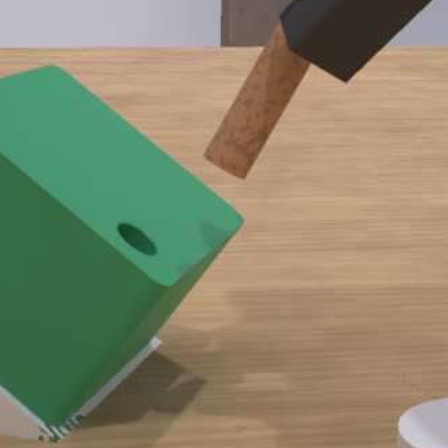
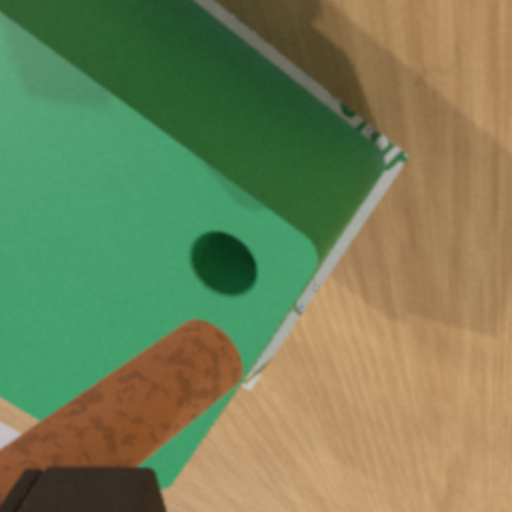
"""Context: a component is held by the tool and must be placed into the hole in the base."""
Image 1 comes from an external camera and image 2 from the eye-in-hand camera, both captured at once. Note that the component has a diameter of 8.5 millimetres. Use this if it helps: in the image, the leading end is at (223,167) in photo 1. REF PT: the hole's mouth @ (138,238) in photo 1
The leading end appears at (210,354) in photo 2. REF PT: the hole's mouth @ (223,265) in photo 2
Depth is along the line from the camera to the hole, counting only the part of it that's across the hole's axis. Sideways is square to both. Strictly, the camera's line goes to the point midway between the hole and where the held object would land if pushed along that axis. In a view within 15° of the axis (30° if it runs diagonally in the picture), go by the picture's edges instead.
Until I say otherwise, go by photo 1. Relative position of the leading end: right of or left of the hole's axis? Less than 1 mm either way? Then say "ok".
right
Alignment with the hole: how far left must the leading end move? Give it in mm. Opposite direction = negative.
4.6
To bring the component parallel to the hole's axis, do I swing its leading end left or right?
left
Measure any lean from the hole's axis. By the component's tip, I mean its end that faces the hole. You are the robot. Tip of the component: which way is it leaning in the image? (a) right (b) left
a
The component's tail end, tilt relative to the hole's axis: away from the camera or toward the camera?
away
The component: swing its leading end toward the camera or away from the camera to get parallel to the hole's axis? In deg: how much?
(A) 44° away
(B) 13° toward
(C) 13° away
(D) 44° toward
C
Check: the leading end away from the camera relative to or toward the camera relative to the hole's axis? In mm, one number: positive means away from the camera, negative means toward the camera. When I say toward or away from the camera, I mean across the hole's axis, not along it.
-6.7
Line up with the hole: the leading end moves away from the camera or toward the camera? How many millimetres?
6.7 mm away
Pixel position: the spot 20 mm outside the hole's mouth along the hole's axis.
(198,157)
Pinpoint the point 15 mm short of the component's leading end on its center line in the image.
(266,93)
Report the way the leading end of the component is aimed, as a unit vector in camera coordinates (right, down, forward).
[-0.49, 0.86, 0.13]
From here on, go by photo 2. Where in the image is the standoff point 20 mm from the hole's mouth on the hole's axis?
(156,338)
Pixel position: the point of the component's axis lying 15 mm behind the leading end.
(113,427)
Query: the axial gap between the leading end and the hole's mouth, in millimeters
23.6
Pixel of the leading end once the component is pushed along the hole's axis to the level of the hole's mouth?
(281,264)
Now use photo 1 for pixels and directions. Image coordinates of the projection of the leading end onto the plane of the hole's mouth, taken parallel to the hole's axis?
(149,265)
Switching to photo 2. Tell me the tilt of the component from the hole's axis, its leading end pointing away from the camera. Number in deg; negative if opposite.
-10
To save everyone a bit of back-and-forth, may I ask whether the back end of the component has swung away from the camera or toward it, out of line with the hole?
Away
